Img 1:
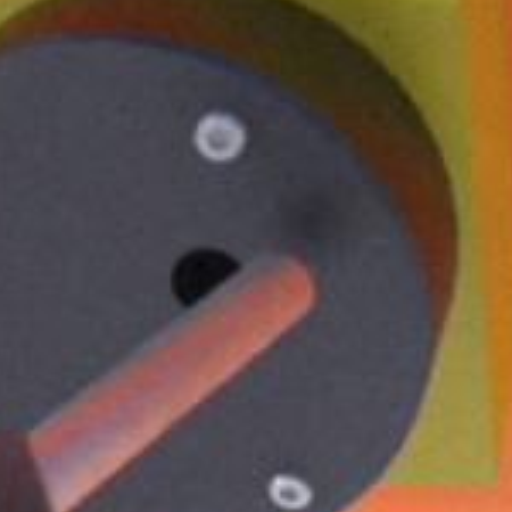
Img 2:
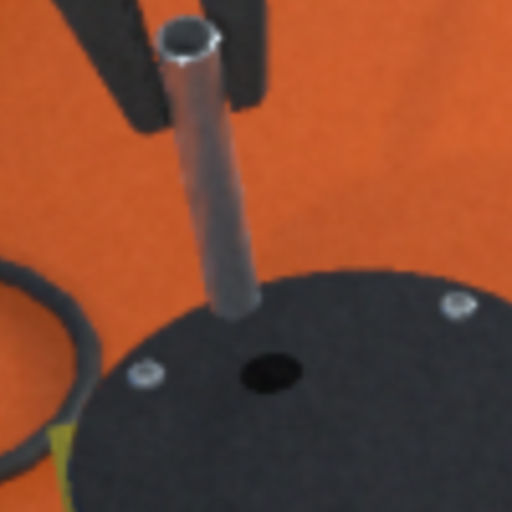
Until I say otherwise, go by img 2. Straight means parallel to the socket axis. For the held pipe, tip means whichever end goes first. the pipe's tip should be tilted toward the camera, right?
yes

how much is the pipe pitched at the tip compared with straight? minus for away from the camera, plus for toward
-19°

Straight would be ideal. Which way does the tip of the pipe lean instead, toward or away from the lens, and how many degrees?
Away from the lens, 19°

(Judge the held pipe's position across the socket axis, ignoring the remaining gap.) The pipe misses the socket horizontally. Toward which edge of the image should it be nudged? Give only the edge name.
right

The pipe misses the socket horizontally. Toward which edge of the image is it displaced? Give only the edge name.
left

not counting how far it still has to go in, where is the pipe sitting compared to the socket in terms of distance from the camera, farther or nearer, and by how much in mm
farther, 11.0 mm

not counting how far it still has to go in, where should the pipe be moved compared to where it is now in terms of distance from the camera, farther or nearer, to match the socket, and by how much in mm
nearer, 11.0 mm
